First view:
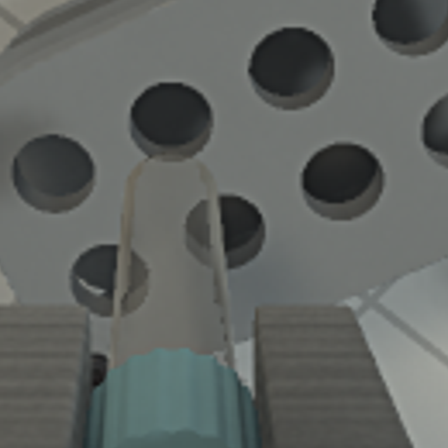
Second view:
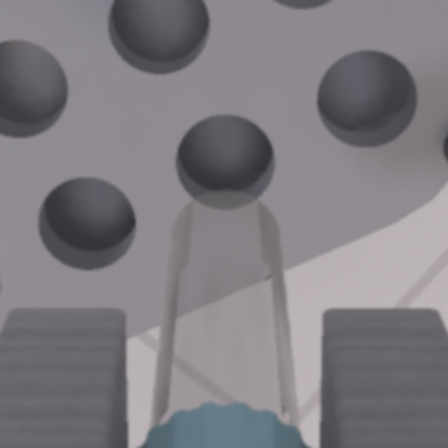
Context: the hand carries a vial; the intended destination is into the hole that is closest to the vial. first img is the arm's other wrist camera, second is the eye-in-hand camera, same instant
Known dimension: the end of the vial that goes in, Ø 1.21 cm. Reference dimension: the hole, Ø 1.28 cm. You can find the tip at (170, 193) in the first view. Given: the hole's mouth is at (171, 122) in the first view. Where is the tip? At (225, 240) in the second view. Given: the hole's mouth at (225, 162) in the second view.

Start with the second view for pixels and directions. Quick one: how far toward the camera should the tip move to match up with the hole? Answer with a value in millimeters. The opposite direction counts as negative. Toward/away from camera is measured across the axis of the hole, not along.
0

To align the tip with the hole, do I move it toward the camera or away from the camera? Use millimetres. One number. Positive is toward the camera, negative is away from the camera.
0

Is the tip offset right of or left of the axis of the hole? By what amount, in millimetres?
0 mm
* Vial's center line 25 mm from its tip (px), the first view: (171, 274)
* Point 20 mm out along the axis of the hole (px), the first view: (170, 167)
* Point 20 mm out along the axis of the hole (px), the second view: (225, 211)
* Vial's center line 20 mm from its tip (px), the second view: (225, 309)
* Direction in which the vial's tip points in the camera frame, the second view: [0.00, -0.28, 0.96]
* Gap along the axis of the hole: 30 mm
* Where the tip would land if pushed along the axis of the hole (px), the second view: (225, 162)
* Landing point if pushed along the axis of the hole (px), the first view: (171, 122)
